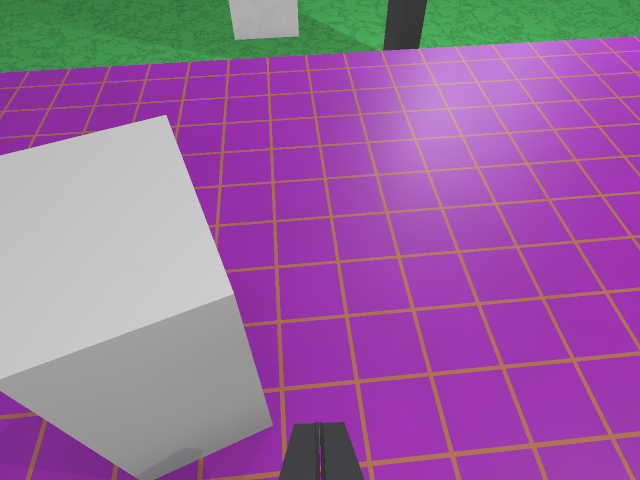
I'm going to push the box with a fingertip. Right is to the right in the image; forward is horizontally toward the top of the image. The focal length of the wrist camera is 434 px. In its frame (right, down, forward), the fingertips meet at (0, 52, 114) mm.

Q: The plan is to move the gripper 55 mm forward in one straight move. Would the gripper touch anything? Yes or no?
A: No

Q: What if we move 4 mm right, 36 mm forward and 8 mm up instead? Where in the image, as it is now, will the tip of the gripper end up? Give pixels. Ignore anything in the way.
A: (332, 306)

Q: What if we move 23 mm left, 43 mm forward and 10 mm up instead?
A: (243, 283)
